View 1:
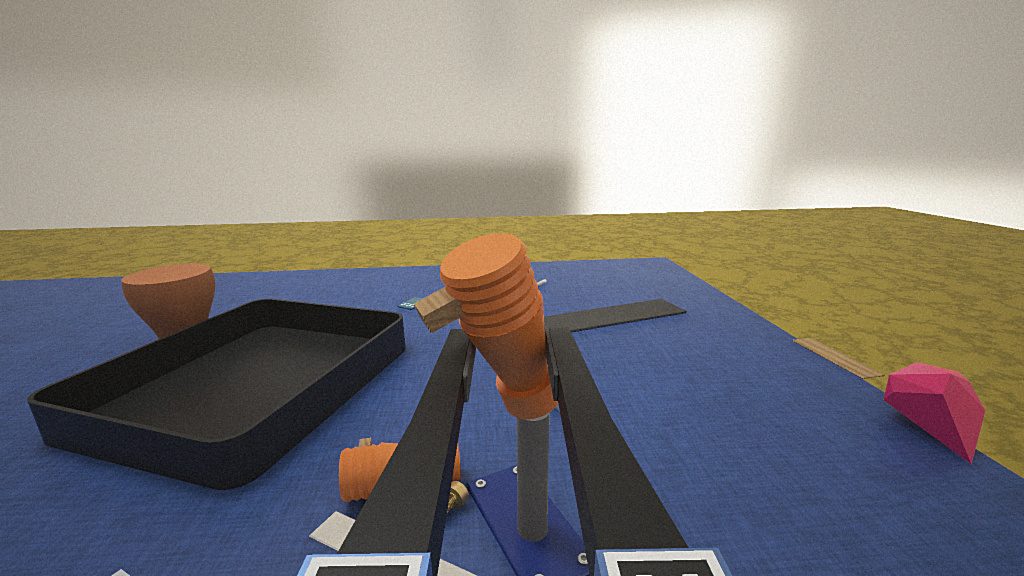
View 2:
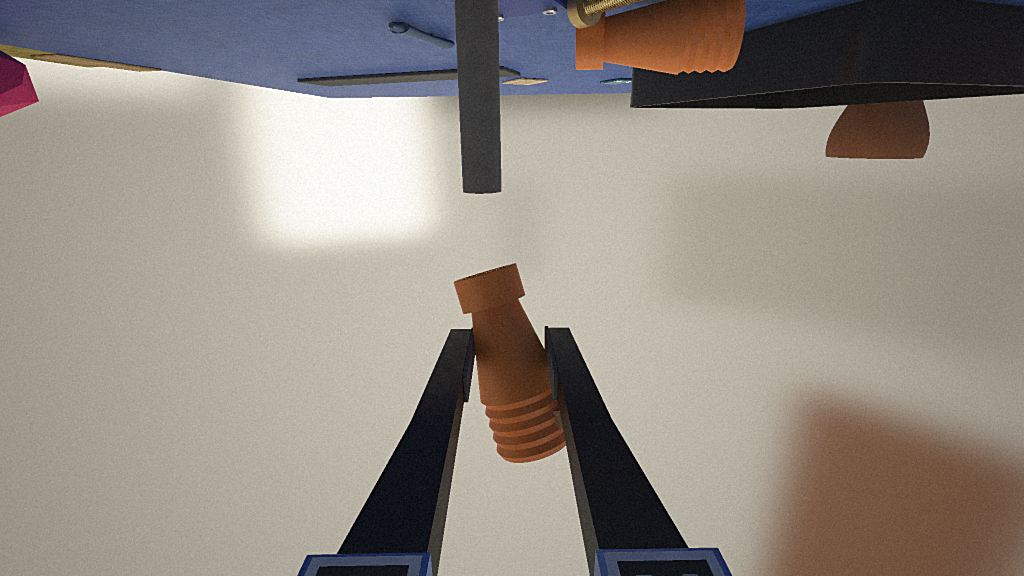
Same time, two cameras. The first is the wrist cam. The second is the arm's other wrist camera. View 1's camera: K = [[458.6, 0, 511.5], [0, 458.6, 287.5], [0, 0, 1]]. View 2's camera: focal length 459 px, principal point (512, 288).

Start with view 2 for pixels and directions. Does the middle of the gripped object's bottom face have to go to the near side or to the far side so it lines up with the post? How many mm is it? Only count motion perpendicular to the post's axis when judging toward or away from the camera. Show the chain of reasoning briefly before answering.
View 2: leading end at (484, 272), post at (482, 191)
View 1: leading end at (533, 395), post at (532, 411)
Let g be the gap along the axis, d the offset away from view 2's camera, and s the offset to the right in view 2
s ≈ -0.1 mm
In view 2 it looks 24.0 mm out along the axis: 0.99 g - 0.11 d = 24.0
In view 1 it looks 4.9 mm out along the axis: 0.83 g + 0.55 d = 4.9
Solving: g = 21.6 mm, d = -23.7 mm
So: 23.7 mm to the far side
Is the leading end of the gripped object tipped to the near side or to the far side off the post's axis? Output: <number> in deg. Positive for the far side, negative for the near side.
15
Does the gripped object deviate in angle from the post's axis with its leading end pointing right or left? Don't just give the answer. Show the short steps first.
Leading end at (484, 272)
50 mm back along its center line: (530, 426)
If it were straight, that would be at (489, 413)
The difference has a component of 39.6 px right
At about 3.08 px/mm, that's 39.6 / 3.08 = 12.9 mm
Its rear end leans asin(12.9 / 50) = 15° that way, so its leading end points left
So: left
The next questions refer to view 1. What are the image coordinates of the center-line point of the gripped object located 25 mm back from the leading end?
(512, 340)
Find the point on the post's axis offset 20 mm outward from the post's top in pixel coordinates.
(533, 366)
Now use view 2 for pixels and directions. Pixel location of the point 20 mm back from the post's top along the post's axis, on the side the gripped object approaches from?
(484, 249)
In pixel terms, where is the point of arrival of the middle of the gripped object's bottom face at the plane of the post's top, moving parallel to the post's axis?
(482, 200)
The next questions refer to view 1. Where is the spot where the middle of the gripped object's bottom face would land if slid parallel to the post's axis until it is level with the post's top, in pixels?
(533, 449)
